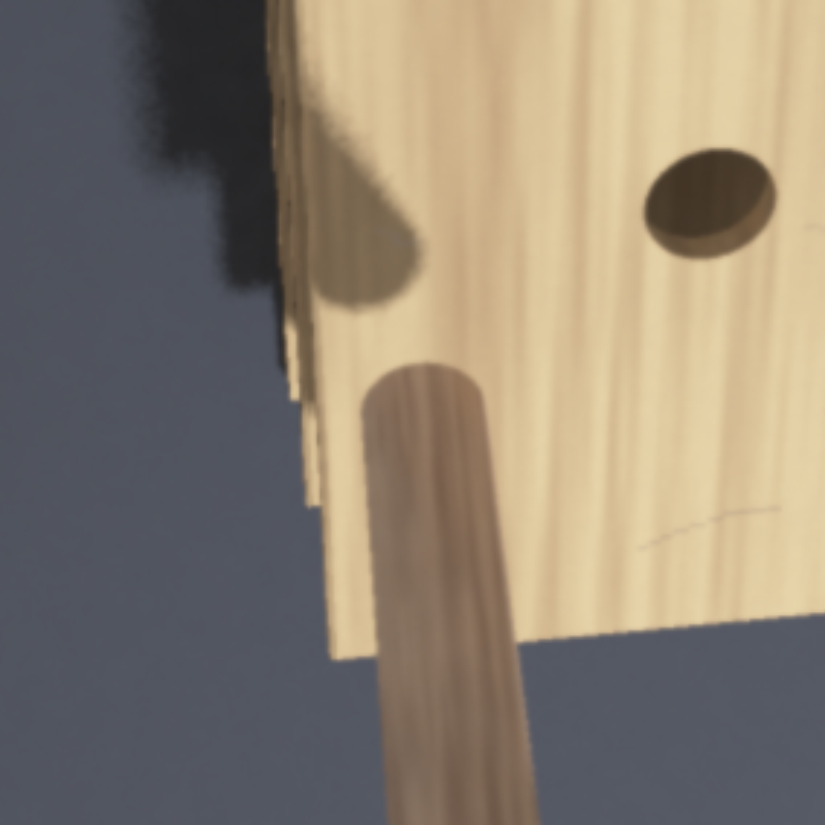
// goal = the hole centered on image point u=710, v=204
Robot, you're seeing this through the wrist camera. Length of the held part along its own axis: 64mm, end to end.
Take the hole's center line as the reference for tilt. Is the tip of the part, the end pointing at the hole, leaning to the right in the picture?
Yes
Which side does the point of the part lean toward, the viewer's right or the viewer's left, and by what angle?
The viewer's right, 4°
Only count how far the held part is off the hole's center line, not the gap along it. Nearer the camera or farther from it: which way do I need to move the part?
Nearer the camera.
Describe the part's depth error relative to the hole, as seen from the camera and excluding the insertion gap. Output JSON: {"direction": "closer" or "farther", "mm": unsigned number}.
{"direction": "farther", "mm": 2.3}
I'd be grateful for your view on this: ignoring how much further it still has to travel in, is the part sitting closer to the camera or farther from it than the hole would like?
farther
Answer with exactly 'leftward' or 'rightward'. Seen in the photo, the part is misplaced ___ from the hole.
leftward
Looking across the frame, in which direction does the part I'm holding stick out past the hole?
To the left.
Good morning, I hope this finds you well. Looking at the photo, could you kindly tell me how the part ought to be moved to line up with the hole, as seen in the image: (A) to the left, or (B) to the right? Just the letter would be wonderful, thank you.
B
